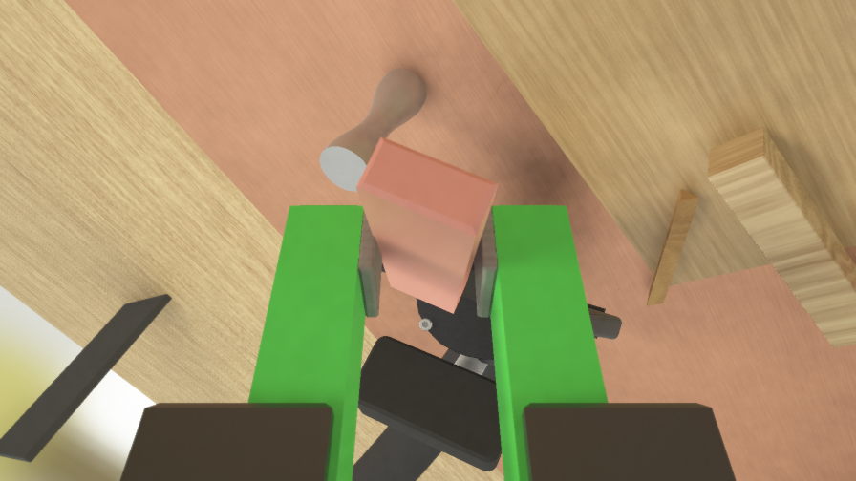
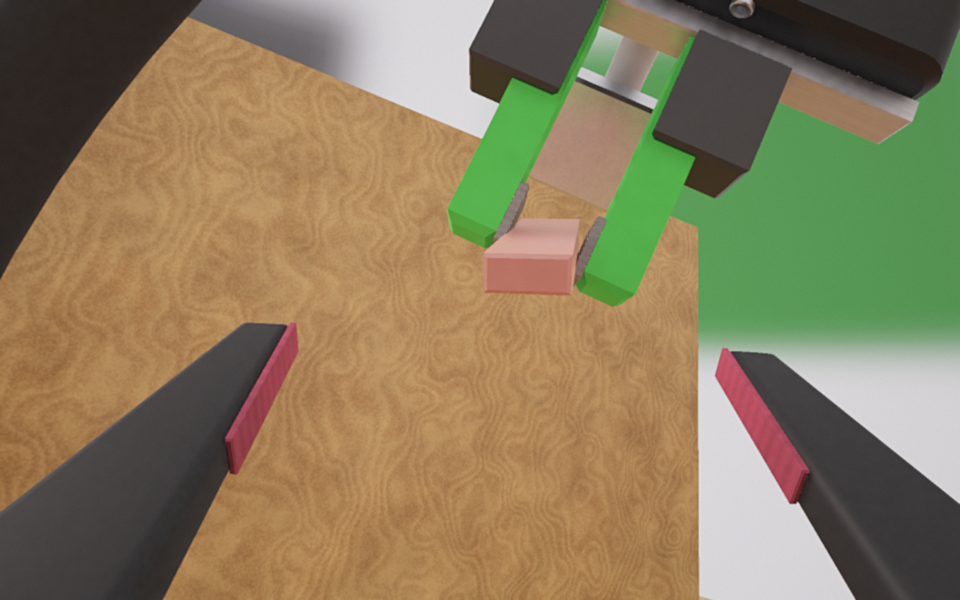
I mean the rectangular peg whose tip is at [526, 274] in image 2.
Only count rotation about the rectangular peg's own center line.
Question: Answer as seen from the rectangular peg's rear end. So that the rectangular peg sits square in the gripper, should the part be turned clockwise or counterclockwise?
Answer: Counterclockwise
